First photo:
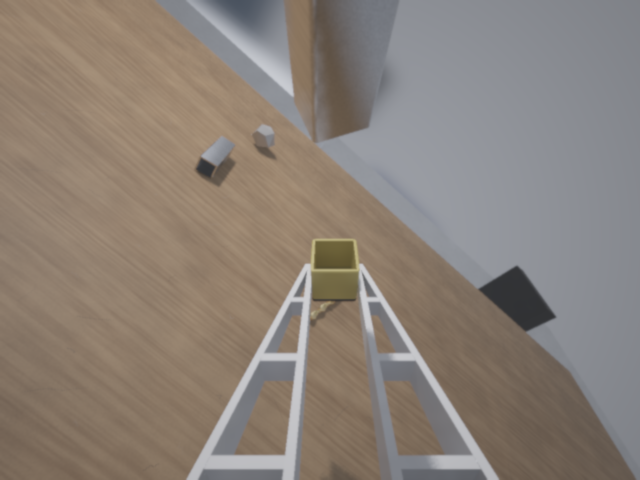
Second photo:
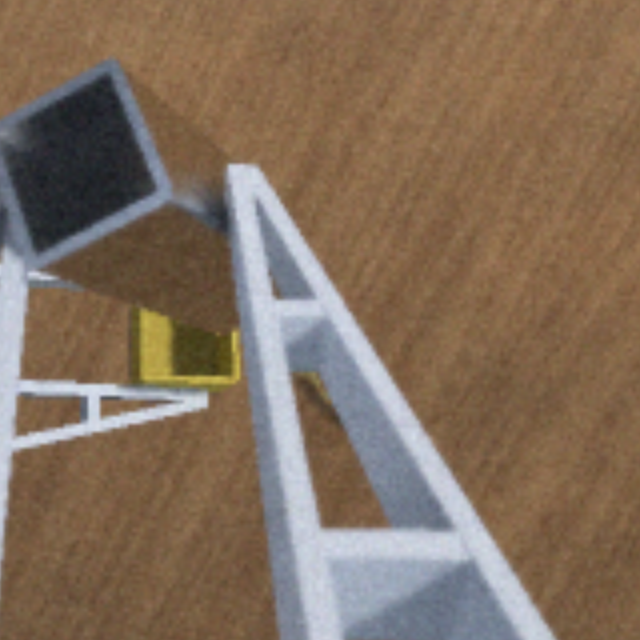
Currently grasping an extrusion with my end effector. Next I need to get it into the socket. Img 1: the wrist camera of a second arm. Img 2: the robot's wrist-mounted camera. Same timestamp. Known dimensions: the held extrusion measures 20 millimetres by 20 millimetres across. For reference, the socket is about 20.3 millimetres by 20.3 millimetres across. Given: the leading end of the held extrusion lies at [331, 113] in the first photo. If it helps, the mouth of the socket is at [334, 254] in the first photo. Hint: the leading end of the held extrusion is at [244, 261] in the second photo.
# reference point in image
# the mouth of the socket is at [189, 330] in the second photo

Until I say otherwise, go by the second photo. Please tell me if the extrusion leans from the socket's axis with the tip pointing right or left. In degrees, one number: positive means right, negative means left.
28
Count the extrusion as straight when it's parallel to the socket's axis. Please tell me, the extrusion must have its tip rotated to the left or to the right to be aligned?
To the left.
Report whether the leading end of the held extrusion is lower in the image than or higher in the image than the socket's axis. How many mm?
2.3 mm higher
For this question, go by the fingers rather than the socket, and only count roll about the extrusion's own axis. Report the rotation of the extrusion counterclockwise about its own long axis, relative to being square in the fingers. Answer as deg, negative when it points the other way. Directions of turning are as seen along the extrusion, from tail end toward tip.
23
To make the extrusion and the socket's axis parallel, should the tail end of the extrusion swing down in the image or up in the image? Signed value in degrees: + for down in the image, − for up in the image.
-1
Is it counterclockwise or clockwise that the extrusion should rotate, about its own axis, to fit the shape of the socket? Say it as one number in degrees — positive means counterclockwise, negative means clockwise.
-22
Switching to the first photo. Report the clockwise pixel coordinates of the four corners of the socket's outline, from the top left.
[314, 240], [353, 240], [356, 269], [313, 269]
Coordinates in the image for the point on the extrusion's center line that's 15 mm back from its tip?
[333, 70]
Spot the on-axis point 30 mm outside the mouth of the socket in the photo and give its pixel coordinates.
[335, 203]
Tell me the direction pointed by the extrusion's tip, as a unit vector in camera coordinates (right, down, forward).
[-0.03, 0.37, 0.93]
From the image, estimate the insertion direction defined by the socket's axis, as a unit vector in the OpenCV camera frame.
[0.00, 0.76, 0.65]
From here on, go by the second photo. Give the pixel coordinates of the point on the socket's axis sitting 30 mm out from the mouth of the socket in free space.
[210, 308]
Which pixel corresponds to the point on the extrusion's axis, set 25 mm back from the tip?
[198, 235]
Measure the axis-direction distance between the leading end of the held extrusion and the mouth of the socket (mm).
65.7
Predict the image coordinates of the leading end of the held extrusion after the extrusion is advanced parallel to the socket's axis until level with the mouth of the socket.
[189, 320]
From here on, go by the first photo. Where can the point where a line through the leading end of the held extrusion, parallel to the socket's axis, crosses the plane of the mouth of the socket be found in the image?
[330, 254]
